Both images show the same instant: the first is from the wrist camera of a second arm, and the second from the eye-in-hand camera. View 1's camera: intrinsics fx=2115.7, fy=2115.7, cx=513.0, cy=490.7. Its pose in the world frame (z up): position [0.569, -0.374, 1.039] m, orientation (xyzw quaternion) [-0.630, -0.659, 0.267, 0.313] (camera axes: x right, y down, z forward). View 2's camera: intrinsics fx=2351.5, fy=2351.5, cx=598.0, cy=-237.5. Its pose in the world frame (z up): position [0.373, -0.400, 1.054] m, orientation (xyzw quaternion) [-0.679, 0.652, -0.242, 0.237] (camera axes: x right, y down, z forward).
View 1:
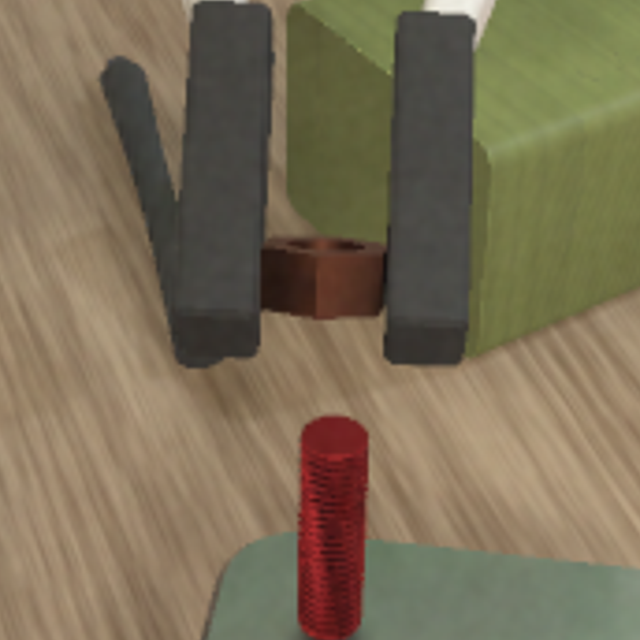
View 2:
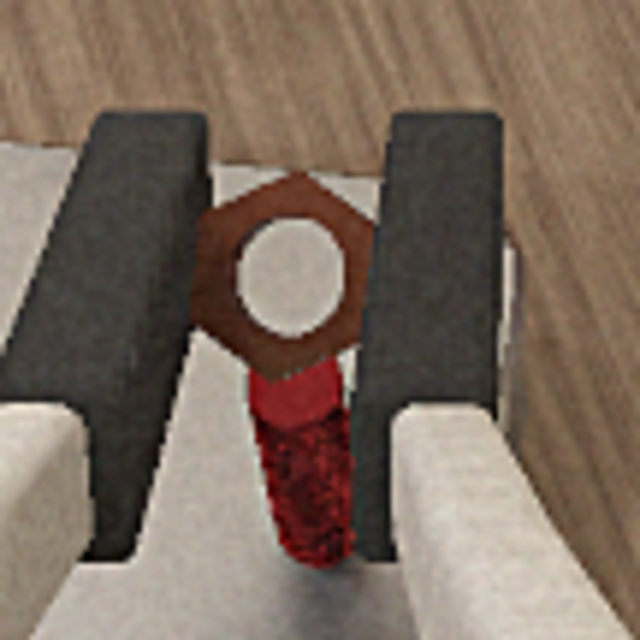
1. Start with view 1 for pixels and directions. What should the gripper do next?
Swing the gripped nut's top 27.0° closer to the camera, pivoting on its leading end. Move the gripped nut 1 mm right. Then slide it straight on.
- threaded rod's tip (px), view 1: (334, 435)
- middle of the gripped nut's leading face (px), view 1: (323, 308)
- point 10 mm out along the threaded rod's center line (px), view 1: (337, 341)
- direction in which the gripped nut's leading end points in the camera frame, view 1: [-0.06, 0.97, 0.25]
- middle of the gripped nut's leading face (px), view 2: (295, 275)
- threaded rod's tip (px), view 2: (294, 380)
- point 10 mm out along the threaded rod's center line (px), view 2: (279, 302)
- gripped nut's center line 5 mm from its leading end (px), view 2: (285, 275)
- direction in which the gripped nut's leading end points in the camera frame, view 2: [-0.01, 0.22, 0.98]
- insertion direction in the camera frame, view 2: [-0.02, 0.64, 0.77]
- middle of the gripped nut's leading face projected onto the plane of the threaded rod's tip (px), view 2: (313, 381)
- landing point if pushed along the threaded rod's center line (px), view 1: (320, 434)

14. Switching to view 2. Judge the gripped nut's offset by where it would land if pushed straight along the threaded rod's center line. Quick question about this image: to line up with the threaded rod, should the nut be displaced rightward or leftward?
It should be displaced leftward.

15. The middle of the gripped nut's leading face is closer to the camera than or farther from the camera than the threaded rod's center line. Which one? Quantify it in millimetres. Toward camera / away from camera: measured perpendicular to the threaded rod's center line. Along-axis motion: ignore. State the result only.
0 mm
